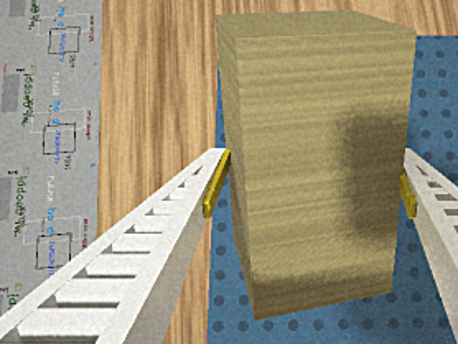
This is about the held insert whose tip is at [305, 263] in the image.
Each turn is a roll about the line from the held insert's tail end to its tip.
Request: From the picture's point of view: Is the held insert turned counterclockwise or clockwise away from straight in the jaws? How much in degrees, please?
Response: 17 degrees counterclockwise
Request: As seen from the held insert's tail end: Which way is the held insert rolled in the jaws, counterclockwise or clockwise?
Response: Counterclockwise
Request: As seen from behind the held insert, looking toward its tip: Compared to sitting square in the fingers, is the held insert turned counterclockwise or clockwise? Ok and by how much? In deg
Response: 17 degrees counterclockwise
